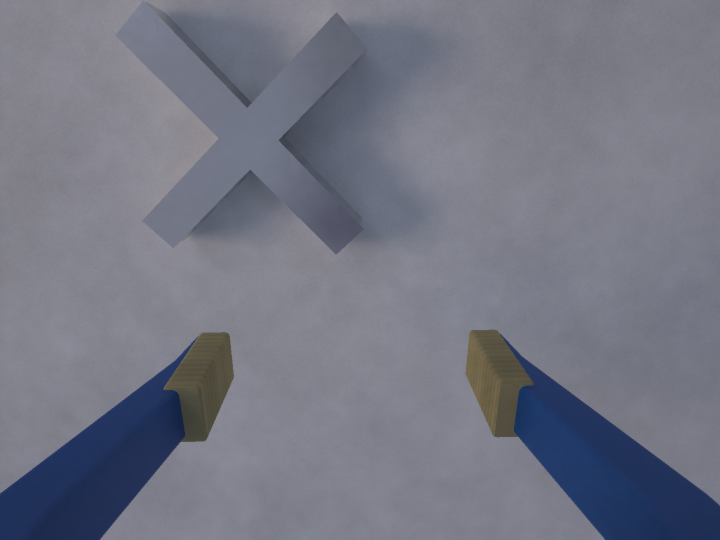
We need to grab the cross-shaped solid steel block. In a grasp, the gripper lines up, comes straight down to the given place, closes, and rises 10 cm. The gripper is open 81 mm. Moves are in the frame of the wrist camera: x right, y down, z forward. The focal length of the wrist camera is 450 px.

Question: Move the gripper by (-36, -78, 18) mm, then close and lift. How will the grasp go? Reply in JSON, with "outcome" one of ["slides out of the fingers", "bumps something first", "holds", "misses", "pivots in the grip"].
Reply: {"outcome": "holds"}

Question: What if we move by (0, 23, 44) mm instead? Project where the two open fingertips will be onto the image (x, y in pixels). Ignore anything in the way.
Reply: (260, 387) and (443, 385)

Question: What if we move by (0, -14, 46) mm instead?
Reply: (261, 304) and (442, 302)
